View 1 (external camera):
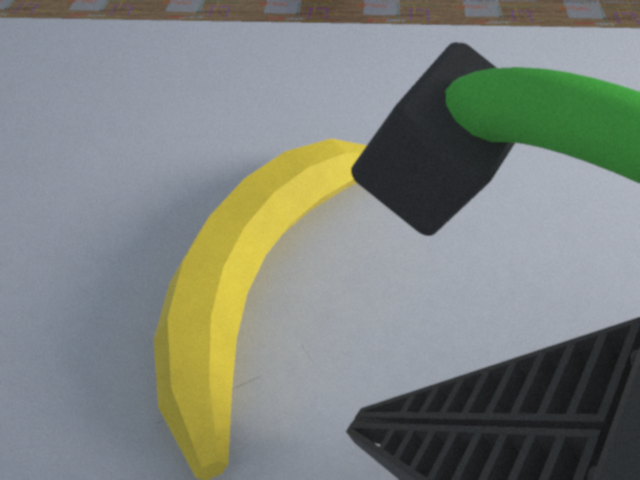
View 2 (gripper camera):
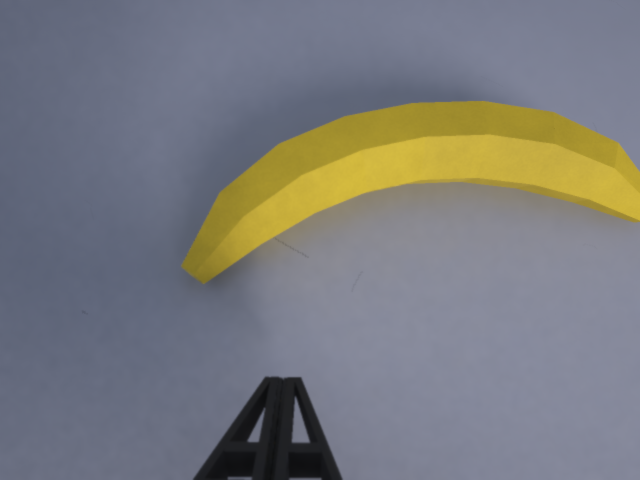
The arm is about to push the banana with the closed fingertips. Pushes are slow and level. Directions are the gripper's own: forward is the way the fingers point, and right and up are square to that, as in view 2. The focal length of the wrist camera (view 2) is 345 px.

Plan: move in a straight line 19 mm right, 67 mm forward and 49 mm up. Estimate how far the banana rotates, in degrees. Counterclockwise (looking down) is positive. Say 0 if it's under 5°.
-15

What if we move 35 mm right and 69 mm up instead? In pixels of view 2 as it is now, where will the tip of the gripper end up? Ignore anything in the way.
[454, 134]

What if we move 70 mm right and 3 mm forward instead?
[523, 378]
